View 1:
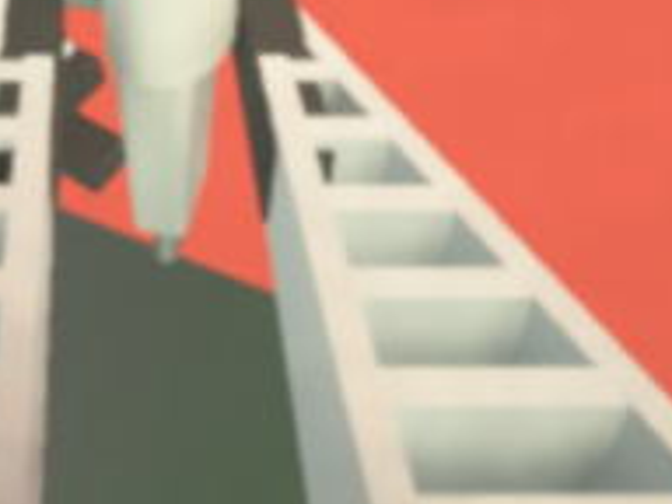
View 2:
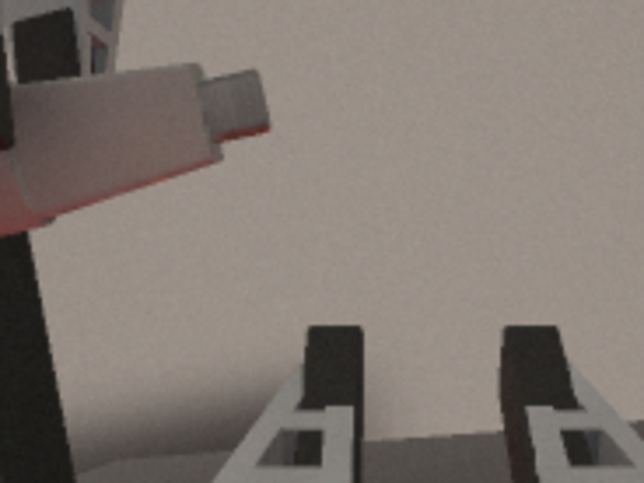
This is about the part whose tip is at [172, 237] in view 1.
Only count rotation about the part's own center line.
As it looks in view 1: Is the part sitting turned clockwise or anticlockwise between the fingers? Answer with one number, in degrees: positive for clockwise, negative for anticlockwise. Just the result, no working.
18
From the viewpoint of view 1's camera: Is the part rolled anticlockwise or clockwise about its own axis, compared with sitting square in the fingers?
Clockwise
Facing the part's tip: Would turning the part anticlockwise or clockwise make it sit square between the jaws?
Clockwise
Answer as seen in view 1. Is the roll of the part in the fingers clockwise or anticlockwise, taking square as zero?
Clockwise
